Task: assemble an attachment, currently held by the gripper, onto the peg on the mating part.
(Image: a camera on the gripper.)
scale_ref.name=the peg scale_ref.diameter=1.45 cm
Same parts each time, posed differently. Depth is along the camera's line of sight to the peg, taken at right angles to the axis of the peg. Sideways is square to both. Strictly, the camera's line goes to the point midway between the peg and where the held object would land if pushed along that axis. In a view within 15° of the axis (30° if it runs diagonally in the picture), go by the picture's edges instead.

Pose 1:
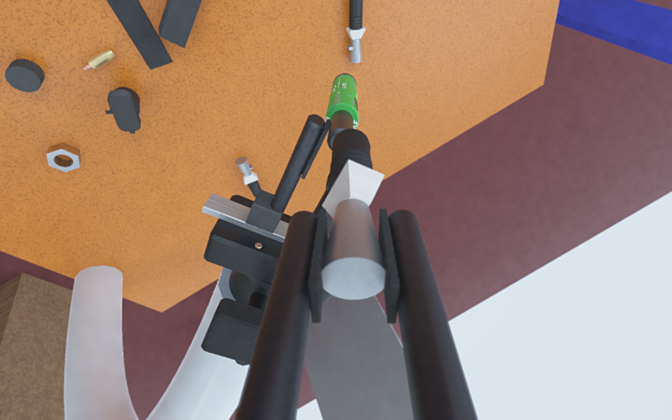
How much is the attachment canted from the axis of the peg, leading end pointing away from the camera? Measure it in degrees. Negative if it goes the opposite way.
-7

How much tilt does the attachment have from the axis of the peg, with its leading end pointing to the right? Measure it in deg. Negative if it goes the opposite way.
-1

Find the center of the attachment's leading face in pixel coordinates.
(350, 145)

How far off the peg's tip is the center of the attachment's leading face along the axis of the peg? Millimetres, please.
10.7 mm

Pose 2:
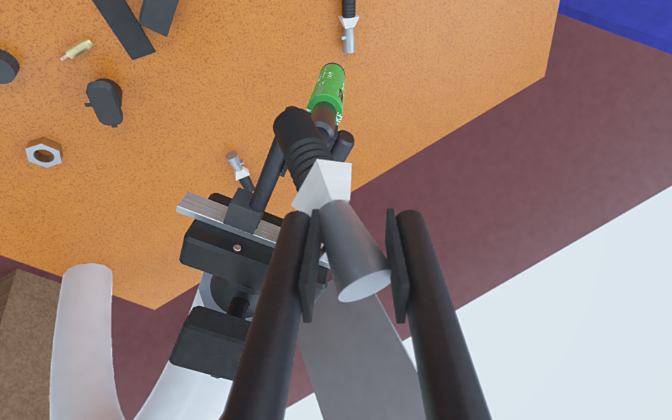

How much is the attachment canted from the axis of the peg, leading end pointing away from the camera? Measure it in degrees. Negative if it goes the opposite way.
-12

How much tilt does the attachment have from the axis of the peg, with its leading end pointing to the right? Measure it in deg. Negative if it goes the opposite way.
-29

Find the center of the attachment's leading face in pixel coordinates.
(292, 124)

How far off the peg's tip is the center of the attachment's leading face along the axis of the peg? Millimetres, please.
5.0 mm

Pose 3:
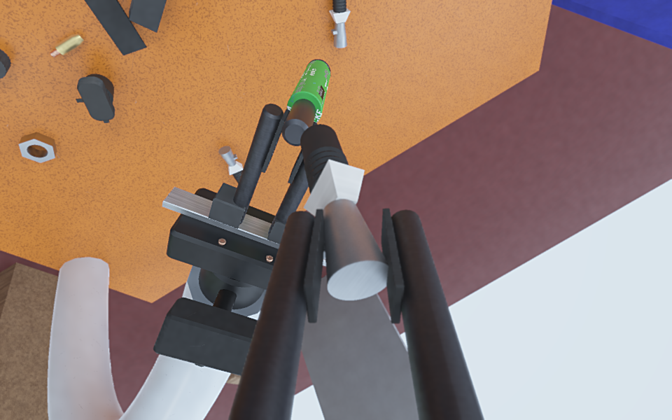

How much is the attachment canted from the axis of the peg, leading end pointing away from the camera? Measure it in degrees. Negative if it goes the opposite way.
-4

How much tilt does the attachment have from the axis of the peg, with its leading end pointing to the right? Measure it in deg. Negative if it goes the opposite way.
-15

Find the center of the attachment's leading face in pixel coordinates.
(318, 140)

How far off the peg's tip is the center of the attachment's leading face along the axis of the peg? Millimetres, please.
3.6 mm

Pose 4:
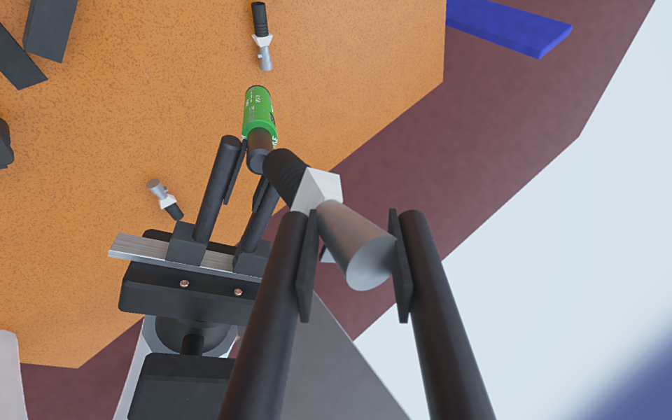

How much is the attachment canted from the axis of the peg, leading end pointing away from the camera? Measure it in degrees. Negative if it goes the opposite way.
1

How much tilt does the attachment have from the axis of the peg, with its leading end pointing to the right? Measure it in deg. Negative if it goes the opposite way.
-17

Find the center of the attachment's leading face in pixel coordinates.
(280, 165)

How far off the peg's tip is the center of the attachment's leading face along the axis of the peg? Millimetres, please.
2.7 mm

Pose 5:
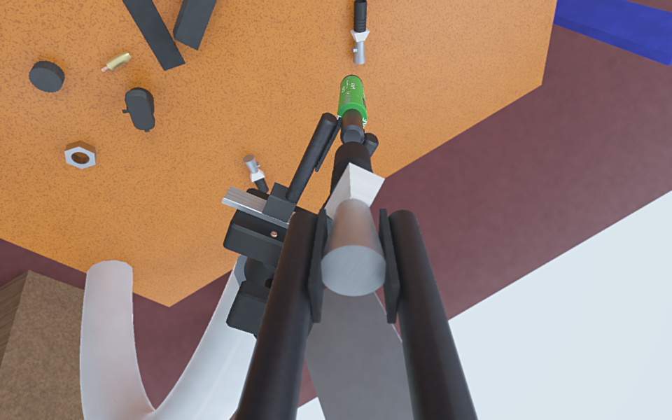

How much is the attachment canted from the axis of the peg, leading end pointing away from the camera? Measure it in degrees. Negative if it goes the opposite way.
0

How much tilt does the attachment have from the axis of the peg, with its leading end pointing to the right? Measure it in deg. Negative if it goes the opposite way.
0

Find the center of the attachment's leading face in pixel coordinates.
(352, 158)

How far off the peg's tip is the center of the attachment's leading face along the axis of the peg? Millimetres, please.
29.8 mm

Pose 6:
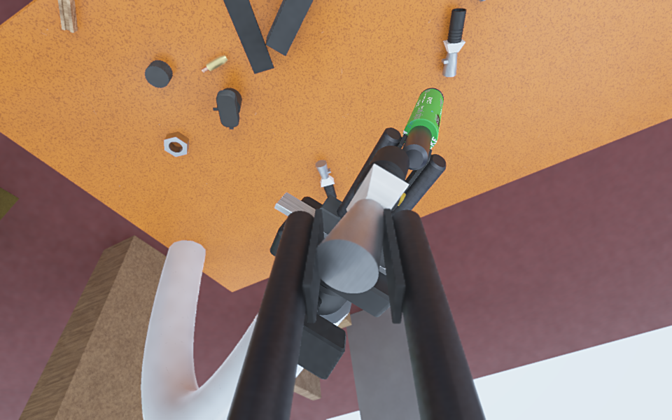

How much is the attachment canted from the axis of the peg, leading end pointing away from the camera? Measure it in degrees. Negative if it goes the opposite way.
0

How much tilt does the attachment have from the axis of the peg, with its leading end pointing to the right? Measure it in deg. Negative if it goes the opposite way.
0

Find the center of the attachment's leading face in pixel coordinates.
(391, 162)

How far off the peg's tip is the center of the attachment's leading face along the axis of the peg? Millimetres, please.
7.7 mm

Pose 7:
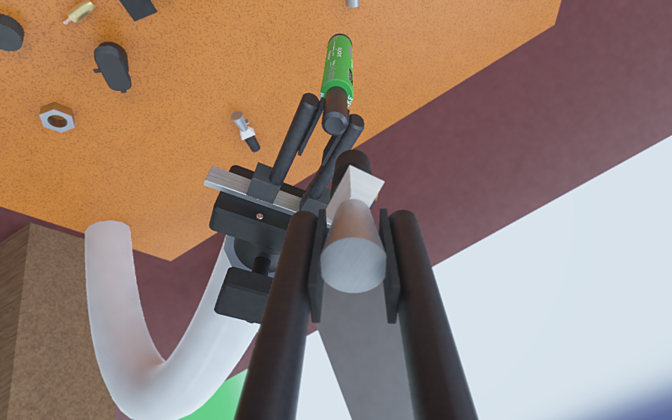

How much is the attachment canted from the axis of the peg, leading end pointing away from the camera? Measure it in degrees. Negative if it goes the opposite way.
15

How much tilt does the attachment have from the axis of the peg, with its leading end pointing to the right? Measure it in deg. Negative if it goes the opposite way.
1

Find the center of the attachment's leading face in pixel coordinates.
(352, 166)

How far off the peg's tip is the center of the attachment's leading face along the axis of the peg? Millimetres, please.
22.3 mm
